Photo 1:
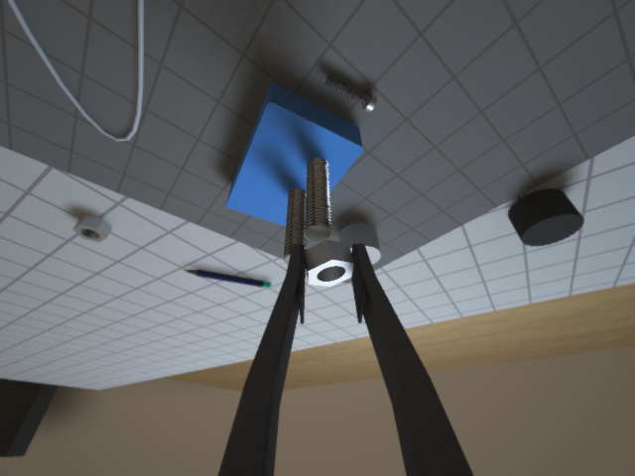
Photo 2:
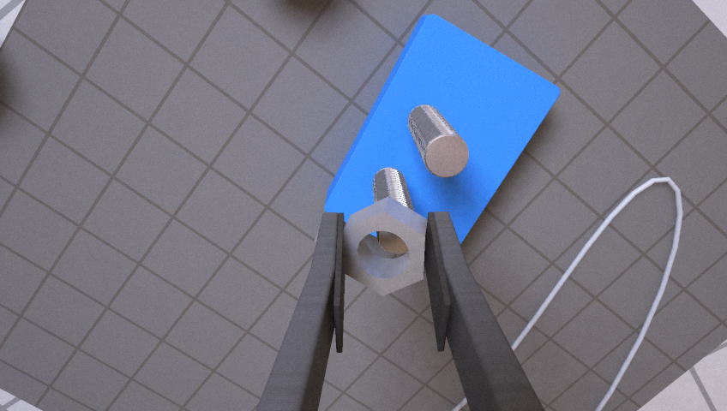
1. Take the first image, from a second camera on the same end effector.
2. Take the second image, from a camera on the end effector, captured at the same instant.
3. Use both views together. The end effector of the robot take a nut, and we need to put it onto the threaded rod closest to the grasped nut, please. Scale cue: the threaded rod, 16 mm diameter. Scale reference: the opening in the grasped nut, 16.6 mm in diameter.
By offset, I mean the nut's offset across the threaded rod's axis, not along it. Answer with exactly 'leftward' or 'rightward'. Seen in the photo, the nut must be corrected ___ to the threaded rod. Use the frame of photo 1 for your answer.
leftward
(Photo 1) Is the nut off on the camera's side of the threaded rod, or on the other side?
the other side
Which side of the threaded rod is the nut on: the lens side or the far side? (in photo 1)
the far side
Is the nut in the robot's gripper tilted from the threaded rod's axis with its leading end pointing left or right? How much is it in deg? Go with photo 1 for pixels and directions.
left, 10.5°
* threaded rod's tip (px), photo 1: x=318, y=234
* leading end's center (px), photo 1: x=326, y=254
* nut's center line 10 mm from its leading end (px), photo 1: x=329, y=268
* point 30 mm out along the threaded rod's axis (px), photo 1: x=319, y=278
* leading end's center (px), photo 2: x=388, y=236
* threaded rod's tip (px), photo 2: x=398, y=236
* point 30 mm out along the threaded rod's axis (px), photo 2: x=405, y=276
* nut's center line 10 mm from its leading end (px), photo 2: x=384, y=250
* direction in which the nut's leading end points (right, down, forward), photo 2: [0.17, -0.35, 0.92]
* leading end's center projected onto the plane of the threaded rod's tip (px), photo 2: x=386, y=223
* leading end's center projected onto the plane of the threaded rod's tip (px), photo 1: x=325, y=238
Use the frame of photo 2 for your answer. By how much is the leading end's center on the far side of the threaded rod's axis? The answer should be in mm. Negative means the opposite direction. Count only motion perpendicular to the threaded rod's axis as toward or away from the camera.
-5.5
